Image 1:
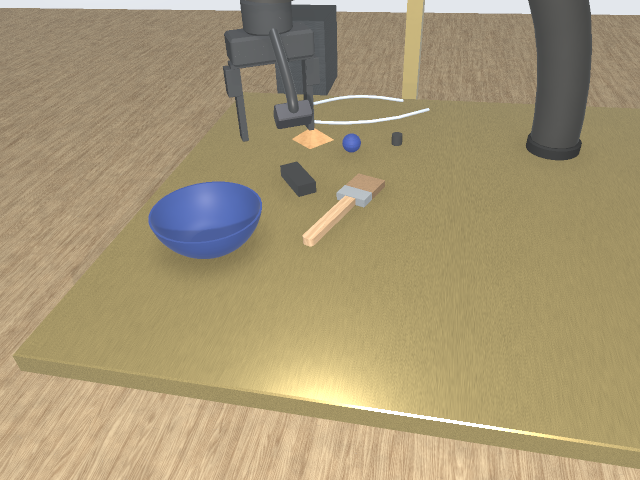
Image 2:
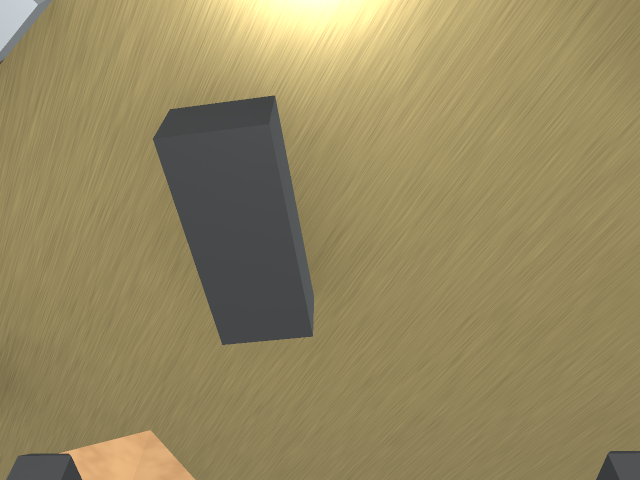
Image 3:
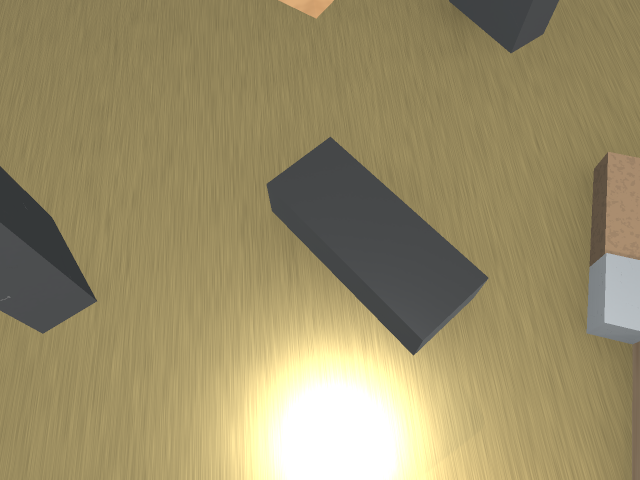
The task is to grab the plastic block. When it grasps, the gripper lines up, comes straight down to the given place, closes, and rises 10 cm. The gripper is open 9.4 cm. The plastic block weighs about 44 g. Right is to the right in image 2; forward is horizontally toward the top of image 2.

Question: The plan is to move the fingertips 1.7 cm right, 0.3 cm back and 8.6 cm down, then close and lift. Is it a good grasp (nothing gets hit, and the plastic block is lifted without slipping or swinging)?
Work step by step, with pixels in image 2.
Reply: Open fingertips: (236, 234) and (537, 230)
Their height above the table: 1.1 cm
Way in: a finger hits the plastic block at (201, 229).
Answer: No.

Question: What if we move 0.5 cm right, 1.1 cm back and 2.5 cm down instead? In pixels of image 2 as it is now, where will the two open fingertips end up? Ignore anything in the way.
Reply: (154, 408) and (556, 406)

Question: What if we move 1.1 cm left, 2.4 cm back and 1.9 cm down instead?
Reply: (92, 464) and (486, 462)

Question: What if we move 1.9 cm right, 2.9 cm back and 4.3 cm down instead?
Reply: (233, 397) and (572, 394)
